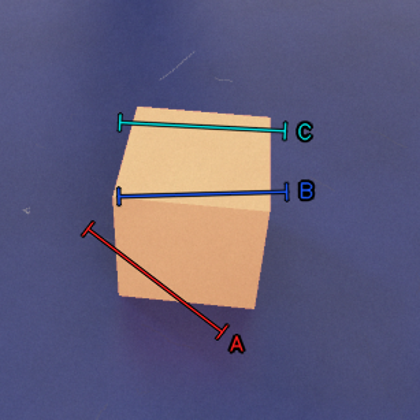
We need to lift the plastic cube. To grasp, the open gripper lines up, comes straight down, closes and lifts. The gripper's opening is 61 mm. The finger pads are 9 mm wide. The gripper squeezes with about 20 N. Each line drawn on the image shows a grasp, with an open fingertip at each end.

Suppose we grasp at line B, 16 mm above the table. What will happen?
It's held firmly, and lifts cleanly.
